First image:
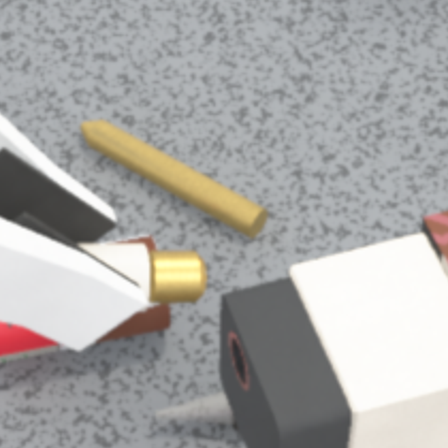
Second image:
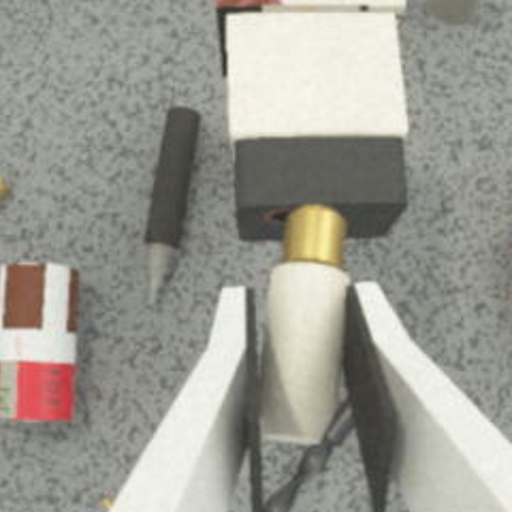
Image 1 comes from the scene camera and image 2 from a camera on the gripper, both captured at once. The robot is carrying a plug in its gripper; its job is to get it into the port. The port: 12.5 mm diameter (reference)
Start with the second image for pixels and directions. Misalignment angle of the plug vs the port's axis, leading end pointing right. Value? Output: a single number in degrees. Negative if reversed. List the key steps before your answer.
Leading end at (317, 213)
30 mm back along its center line: (302, 355)
If it were straight, that would be at (324, 359)
The difference has a component of 22.3 px left
At about 5.08 px/mm, that's 22.3 / 5.08 = 4.4 mm
Its rear end leans asin(4.4 / 30) = 8° that way, so its leading end points right
Final answer: 8
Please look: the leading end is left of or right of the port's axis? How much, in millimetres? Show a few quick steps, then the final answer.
Leading end at (317, 213), port at (293, 216)
Gap along the axis ≈ 10.7 mm
Pushed straight in, it lands at (314, 164)
Its miss has a component of 23.7 px right
Scale that way ≈ 4.21 px/mm
Offset = 23.7 / 4.21 = 5.6 mm
Final answer: 5.6 mm right
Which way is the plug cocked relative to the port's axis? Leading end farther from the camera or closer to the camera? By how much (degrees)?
10° farther
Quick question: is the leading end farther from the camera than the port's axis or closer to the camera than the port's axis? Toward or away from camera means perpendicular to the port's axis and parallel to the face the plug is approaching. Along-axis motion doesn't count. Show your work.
The second image: leading end at (317, 213), port at (293, 216)
The first image: leading end at (202, 276), port at (239, 360)
Let g be the gap along the axis, d the offset away from the second image's camera, and s the offset to the right in the second image
s ≈ 5.6 mm
In the second image it looks -0.3 mm out along the axis: 0.97 g + 0.25 d = -0.3
In the first image it looks -21.0 mm across the axis (down is positive): 0.6 d + 0.8 s = -21.0
Solving: g = 10.6 mm, d = -42.5 mm
Final answer: Closer
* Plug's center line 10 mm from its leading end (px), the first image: (160, 277)
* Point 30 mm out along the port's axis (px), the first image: (126, 390)
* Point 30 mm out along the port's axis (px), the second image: (298, 327)
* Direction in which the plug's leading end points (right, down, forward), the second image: [0.12, -0.97, 0.21]
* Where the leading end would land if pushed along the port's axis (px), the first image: (246, 265)
